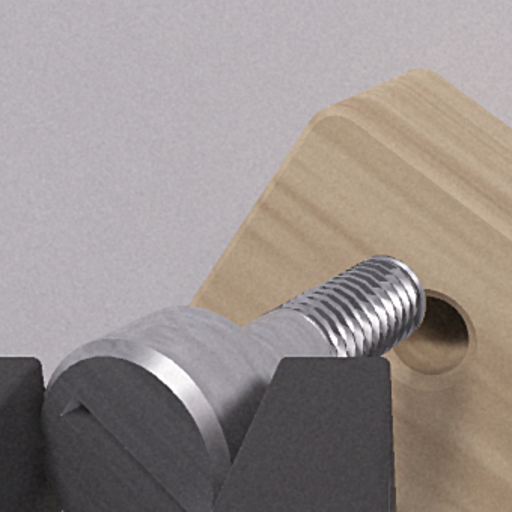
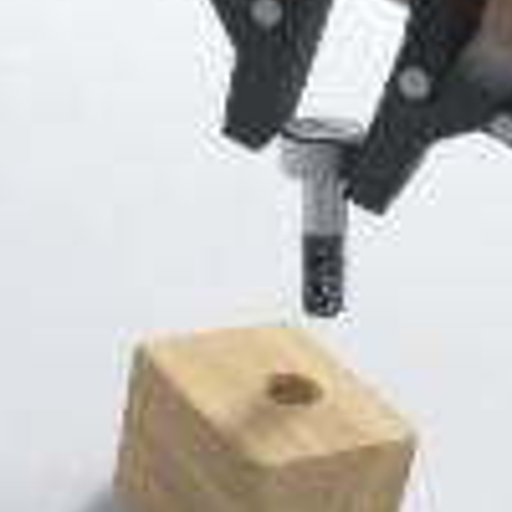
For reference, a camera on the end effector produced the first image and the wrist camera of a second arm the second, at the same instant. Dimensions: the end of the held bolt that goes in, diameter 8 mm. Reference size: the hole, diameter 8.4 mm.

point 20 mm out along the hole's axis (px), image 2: (313, 282)
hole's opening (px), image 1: (425, 340)
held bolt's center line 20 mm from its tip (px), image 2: (324, 198)
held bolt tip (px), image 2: (323, 310)

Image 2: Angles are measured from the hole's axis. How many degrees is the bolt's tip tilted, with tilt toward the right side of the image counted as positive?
10°

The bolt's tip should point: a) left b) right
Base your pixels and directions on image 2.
a
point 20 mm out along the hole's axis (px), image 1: (352, 433)
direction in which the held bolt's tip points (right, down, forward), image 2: [0.07, 0.93, 0.37]

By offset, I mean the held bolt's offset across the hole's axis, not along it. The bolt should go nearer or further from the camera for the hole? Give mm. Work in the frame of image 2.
Nearer, 8.3 mm.

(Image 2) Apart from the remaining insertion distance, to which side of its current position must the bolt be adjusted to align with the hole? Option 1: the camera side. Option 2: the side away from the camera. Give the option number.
1
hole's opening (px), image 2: (291, 388)
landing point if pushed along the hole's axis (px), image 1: (426, 257)
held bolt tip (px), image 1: (388, 296)
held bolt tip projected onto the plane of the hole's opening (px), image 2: (311, 369)
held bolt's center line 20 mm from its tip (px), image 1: (247, 385)

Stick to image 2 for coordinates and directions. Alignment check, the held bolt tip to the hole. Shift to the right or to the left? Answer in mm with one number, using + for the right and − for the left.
-2.6

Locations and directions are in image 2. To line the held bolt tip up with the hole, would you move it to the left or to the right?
left

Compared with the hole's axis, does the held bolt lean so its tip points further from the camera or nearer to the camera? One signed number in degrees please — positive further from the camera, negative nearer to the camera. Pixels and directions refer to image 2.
-3

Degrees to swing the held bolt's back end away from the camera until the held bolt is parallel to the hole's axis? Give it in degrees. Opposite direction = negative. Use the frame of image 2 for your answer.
-3

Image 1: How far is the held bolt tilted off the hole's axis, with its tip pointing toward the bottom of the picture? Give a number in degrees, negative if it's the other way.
1

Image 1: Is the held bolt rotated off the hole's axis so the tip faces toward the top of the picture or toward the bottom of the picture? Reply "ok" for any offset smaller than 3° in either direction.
ok

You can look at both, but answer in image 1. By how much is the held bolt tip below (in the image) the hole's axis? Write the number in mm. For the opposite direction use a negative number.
-8.7

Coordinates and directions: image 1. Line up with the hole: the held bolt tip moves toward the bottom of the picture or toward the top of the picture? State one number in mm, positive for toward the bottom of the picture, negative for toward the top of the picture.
8.7
